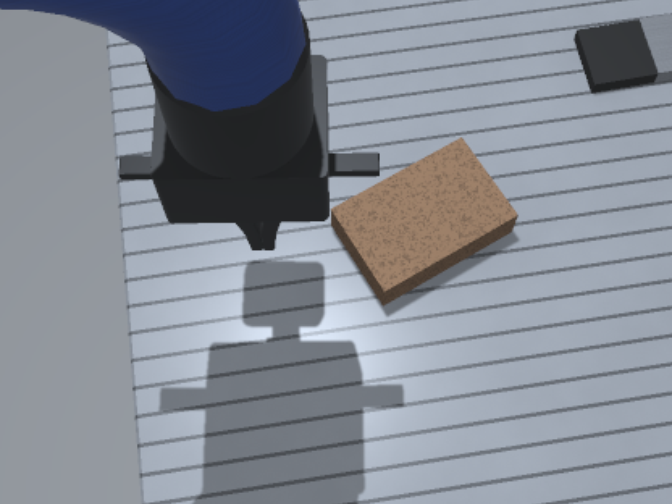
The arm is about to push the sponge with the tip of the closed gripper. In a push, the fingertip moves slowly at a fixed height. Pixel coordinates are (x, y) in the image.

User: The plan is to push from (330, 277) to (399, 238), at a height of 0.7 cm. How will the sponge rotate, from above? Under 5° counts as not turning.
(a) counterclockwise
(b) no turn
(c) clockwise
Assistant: b

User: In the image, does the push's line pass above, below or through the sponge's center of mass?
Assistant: Through it
